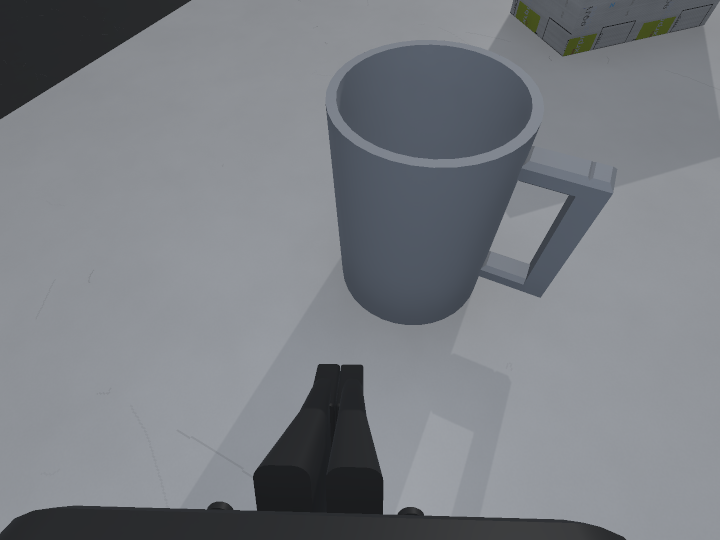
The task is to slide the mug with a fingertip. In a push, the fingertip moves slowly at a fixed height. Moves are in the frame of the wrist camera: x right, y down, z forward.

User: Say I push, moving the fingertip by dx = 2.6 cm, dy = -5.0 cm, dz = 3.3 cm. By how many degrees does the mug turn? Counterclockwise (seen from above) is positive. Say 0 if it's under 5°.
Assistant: 0
